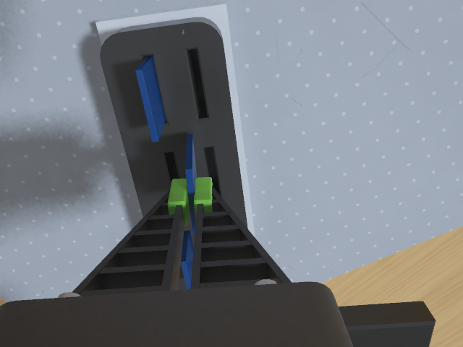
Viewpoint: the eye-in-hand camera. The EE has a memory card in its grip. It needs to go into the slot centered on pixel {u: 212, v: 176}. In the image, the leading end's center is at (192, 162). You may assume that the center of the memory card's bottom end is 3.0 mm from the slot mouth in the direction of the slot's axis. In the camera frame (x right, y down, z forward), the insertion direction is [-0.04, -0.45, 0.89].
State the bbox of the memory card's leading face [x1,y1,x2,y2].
[187, 133, 198, 190]
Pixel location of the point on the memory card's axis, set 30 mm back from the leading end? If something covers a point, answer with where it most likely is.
(192, 200)
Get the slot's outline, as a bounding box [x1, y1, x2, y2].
[203, 147, 221, 203]
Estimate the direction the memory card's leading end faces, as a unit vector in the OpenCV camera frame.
[-0.08, -0.43, 0.90]
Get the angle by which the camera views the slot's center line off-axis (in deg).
27 deg
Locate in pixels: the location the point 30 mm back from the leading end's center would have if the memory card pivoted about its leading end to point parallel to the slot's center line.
(188, 202)
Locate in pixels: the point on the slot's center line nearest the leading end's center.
(212, 180)
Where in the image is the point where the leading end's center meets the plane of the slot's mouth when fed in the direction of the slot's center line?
(193, 159)
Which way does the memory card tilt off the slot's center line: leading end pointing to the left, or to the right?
Left
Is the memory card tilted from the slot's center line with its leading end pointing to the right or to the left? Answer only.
Left
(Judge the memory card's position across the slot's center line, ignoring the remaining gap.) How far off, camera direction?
7.2 mm too close to the camera.
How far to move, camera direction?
7.2 mm away from the camera.
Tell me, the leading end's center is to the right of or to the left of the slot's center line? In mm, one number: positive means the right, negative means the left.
-8.2
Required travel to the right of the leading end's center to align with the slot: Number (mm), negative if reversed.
8.2
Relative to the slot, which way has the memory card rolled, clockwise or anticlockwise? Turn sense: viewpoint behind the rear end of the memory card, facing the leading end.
Clockwise
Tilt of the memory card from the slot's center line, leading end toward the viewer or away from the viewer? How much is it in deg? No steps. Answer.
Away, 1 deg
